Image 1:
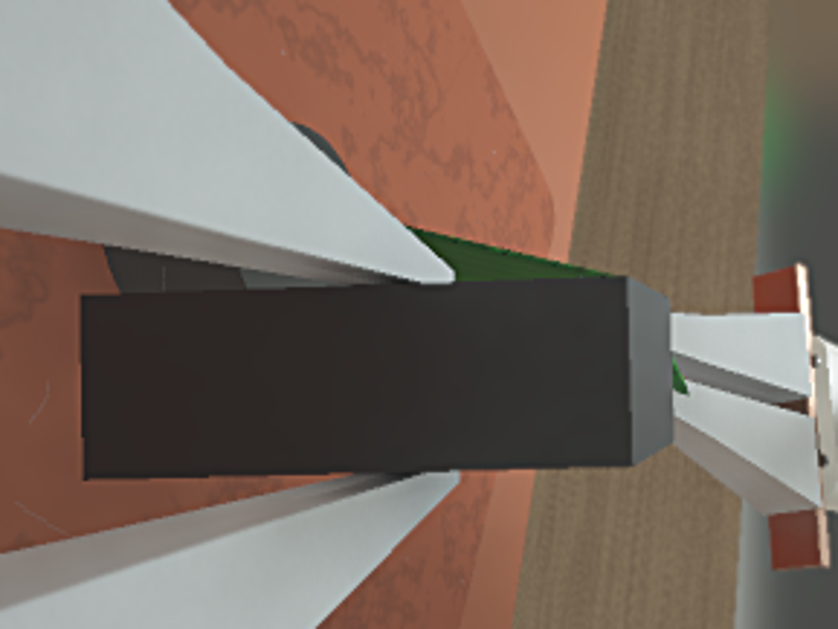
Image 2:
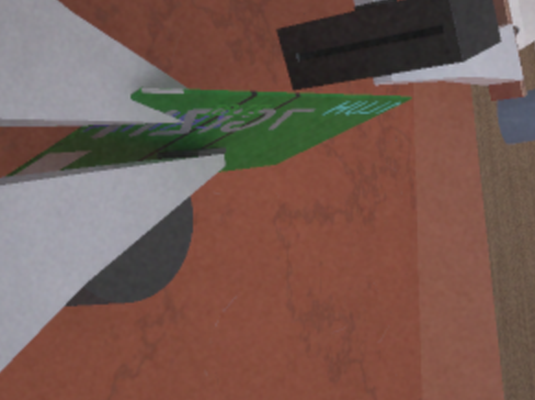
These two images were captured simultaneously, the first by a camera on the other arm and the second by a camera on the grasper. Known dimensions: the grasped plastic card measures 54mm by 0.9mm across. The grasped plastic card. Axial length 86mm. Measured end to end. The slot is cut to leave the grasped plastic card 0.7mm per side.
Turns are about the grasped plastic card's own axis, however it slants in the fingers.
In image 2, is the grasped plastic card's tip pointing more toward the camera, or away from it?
away

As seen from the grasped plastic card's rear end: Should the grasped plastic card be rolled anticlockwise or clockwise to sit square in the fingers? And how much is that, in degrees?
clockwise, 19°
